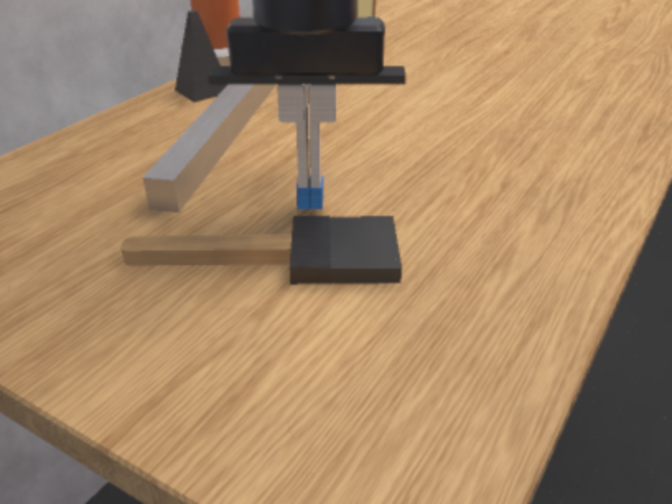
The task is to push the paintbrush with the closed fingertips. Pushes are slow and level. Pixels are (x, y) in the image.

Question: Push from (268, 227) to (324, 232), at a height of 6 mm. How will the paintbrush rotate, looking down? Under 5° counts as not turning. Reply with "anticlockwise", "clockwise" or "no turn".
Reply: clockwise
